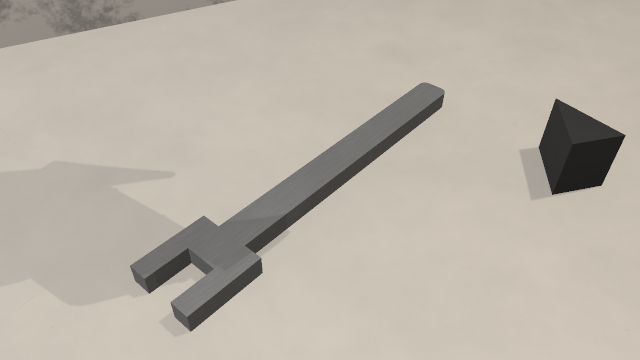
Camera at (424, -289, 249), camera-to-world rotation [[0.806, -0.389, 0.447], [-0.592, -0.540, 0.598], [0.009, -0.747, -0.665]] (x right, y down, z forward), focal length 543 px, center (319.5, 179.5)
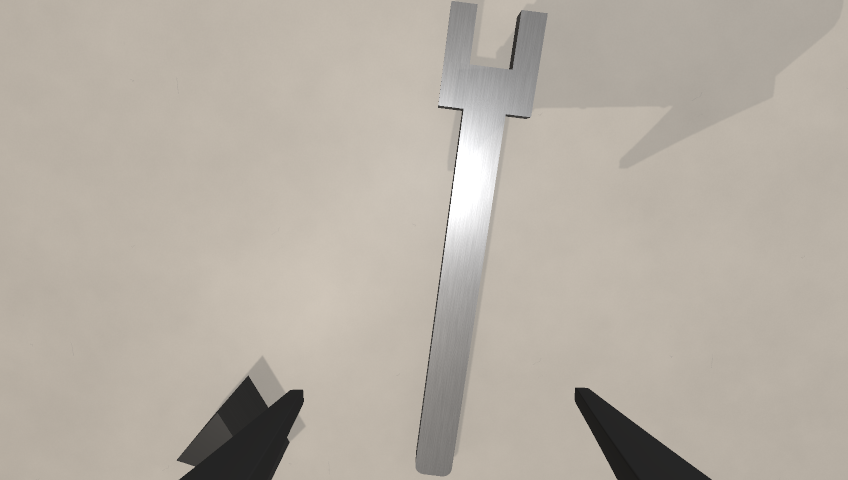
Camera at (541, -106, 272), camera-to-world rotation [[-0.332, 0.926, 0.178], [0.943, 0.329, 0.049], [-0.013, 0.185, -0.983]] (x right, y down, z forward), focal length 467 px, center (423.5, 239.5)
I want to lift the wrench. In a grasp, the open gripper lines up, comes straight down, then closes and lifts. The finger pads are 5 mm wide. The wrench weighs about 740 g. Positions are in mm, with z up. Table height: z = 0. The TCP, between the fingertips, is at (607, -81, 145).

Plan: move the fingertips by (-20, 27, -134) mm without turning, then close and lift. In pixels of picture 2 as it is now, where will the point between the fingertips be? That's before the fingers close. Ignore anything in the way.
(490, 260)

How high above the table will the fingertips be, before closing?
10 mm

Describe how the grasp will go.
It's held firmly, and lifts cleanly.

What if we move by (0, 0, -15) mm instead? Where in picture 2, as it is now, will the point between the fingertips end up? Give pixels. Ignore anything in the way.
(437, 370)

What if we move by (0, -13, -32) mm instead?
(403, 338)
